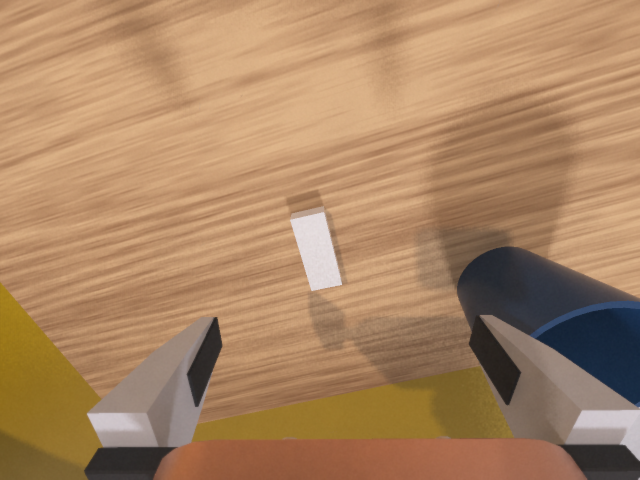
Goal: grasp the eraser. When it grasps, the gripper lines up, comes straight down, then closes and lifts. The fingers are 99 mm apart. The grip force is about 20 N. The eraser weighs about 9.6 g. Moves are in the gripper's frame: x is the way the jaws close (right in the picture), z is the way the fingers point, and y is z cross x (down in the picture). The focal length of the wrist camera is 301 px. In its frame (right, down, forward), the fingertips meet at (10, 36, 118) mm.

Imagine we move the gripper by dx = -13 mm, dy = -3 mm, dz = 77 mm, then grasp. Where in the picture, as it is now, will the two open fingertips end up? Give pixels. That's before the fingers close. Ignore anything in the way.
(236, 242) and (394, 241)

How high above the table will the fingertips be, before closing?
8 mm

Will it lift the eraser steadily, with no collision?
Yes.

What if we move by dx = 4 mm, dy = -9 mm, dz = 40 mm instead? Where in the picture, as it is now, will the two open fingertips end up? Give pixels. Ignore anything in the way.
(249, 262) and (447, 261)

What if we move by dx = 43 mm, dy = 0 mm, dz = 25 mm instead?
(327, 293) and (538, 292)
